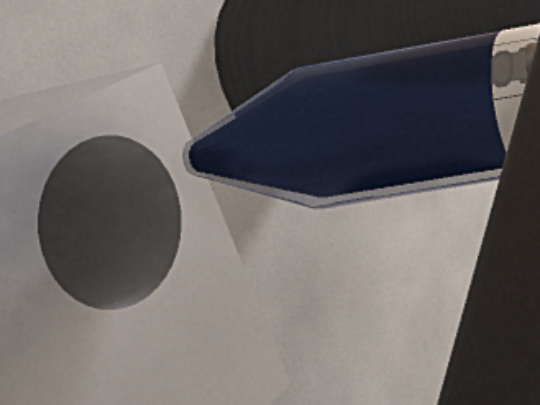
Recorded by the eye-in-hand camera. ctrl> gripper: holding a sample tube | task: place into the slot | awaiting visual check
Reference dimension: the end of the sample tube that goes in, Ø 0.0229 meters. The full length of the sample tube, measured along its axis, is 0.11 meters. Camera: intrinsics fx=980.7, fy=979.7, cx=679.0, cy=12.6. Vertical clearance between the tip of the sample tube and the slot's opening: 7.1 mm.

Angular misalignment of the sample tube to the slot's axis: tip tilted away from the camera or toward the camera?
Toward
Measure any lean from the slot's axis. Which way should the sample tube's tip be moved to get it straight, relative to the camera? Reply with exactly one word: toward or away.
away
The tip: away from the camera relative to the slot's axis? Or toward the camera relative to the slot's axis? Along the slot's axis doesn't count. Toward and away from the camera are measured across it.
Away
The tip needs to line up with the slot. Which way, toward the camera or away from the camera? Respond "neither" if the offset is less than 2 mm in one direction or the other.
Toward
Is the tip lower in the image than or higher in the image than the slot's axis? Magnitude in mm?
Higher, 7.3 mm
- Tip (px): x=193, y=157
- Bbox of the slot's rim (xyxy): [37, 135, 181, 309]
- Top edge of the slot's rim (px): x=102, y=135
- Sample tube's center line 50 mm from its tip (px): x=490, y=107
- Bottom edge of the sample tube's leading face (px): x=195, y=175
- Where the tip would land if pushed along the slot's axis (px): x=157, y=165
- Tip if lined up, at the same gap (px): x=153, y=213
